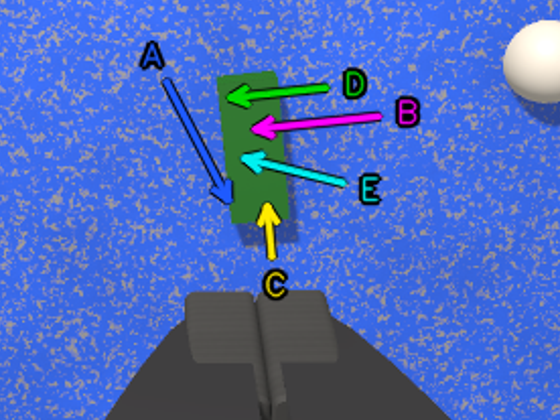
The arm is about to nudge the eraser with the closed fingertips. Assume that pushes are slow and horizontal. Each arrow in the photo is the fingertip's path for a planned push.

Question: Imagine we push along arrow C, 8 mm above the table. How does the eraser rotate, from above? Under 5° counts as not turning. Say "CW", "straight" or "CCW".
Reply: straight
